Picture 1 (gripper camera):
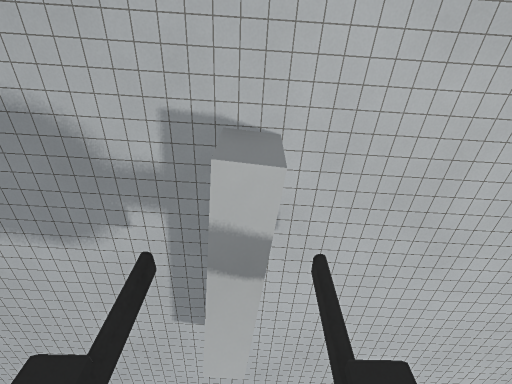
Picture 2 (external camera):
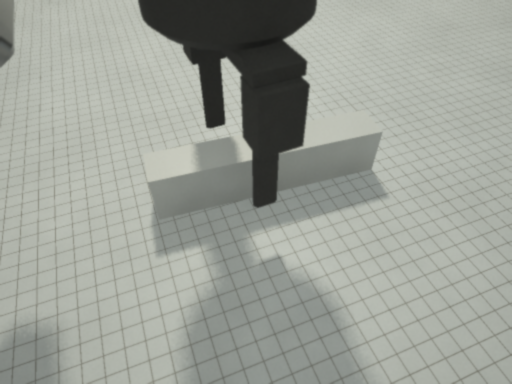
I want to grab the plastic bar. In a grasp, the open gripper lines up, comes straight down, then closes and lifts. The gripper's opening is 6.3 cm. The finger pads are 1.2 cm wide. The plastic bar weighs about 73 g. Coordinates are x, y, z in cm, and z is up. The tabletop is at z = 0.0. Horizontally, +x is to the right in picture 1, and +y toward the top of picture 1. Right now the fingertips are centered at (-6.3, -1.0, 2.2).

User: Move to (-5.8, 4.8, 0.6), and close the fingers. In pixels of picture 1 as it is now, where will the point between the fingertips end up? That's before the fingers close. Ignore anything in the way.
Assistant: (244, 107)

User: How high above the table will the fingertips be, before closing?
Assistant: 0.6 cm

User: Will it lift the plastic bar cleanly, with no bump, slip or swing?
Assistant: No
